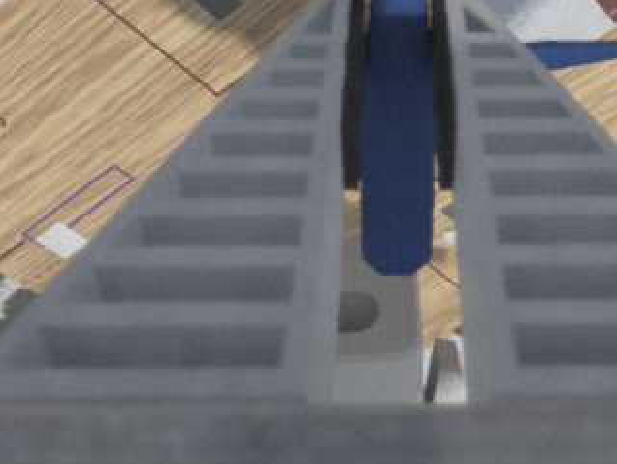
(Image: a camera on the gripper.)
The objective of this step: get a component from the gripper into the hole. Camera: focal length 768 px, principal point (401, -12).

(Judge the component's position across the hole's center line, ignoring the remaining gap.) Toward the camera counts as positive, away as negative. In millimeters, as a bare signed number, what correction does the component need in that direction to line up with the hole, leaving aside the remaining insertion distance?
-10.1
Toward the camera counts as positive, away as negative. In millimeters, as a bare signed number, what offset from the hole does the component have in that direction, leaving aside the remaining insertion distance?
10.1
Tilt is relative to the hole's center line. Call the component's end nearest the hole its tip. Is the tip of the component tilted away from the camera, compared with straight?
Yes
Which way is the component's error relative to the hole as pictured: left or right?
Right
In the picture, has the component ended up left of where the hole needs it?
No
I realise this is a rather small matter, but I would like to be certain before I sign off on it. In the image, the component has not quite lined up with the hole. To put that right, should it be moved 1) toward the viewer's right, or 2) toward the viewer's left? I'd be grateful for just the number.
2
